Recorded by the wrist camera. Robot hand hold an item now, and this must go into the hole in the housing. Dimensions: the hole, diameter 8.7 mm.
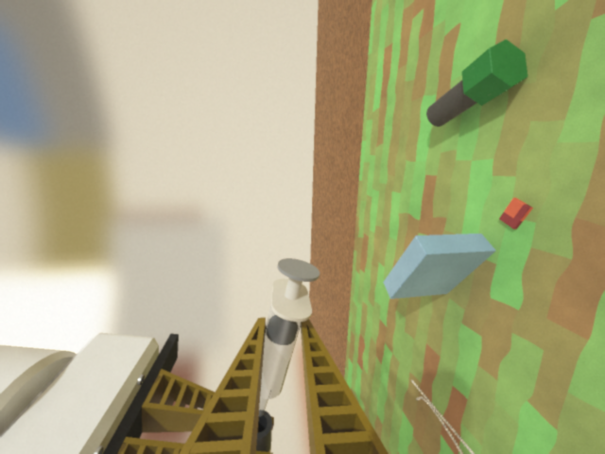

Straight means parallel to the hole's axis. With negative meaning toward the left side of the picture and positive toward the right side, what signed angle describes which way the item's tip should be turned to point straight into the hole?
+11.2°
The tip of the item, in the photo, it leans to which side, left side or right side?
left
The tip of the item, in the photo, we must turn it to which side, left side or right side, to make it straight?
right
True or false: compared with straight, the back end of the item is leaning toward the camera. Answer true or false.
false
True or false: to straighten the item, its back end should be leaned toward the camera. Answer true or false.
true
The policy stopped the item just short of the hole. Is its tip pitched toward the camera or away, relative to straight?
Its tip is pitched toward the camera.
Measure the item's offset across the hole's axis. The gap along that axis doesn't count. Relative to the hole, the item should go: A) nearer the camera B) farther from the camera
A
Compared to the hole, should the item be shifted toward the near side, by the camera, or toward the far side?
Toward the near side, 3.5 mm.
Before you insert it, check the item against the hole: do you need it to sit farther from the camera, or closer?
Closer
